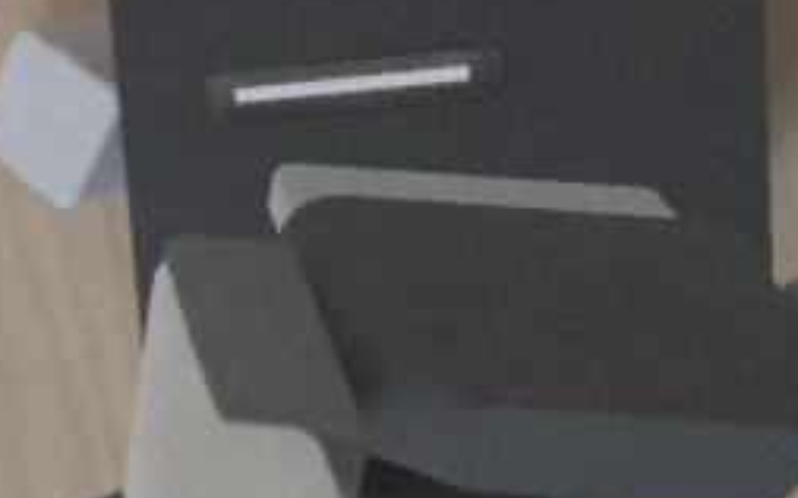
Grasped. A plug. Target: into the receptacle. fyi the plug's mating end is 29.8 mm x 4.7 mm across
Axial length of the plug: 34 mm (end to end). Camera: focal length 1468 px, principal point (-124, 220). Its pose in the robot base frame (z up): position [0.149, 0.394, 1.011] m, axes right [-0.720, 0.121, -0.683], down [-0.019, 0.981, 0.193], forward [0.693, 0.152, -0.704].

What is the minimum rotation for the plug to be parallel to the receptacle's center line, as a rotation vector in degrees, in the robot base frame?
[16, 6, 10]

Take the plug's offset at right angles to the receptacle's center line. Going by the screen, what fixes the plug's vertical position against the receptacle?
Bring it higher

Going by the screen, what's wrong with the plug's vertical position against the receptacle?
It's low

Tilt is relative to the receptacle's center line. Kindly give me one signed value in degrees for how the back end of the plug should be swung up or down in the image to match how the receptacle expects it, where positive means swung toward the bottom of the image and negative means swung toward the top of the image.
-18°

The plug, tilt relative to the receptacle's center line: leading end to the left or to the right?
left

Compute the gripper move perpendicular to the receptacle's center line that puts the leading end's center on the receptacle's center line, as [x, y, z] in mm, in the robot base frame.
[3.5, -6.0, 2.1]

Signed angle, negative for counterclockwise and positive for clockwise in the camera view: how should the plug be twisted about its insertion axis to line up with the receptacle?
-12°

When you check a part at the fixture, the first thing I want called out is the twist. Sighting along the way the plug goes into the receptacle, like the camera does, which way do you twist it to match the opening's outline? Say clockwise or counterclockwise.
counterclockwise
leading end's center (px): (460, 200)
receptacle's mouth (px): (350, 85)
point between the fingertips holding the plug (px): (524, 307)
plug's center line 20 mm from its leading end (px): (546, 336)
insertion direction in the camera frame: [0.22, -0.18, 0.96]
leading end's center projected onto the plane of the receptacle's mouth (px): (394, 136)
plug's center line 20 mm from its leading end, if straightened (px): (510, 249)
